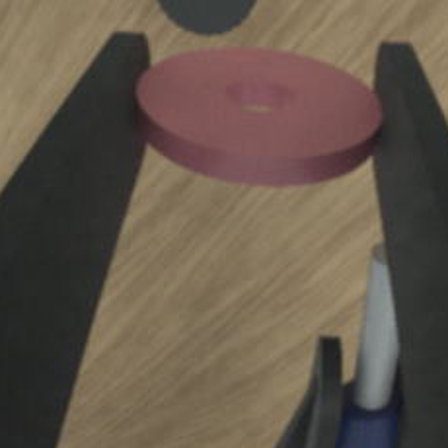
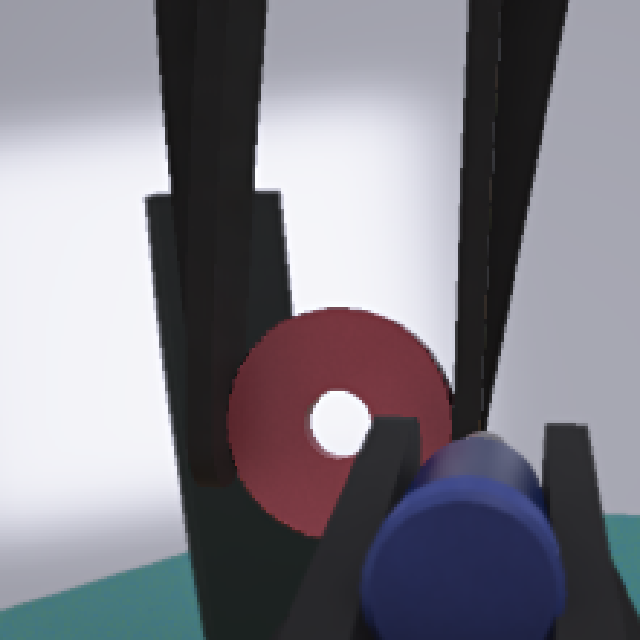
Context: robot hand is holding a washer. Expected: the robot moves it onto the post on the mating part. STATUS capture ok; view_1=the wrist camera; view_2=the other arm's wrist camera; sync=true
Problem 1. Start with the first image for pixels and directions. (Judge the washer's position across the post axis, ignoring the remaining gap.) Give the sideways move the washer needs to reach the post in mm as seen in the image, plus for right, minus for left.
+23.1 mm
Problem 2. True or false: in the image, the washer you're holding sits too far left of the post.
True
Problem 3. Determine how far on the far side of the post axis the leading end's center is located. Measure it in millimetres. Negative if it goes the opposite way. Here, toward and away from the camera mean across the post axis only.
-3.6
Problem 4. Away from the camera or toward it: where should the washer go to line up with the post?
Away from it
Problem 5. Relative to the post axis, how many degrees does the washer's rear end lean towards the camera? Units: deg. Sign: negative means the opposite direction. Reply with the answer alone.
0
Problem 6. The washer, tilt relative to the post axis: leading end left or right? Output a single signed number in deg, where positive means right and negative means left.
-4
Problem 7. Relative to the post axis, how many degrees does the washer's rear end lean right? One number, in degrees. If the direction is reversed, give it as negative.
4
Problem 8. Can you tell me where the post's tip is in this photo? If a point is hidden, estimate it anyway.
(393, 250)
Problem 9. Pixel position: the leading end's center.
(257, 122)
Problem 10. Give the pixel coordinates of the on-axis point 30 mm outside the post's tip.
(413, 90)
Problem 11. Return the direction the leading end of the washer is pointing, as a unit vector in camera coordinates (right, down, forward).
[-0.11, 0.93, 0.36]
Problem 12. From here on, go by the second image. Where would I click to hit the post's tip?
(483, 459)
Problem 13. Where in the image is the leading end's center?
(337, 424)
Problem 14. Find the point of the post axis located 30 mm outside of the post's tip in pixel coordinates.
(487, 437)
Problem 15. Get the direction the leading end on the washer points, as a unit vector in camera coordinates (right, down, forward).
[-0.06, 0.07, -1.00]
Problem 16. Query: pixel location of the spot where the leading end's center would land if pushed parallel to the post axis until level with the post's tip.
(310, 439)
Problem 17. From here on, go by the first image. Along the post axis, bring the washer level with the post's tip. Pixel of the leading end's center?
(254, 252)
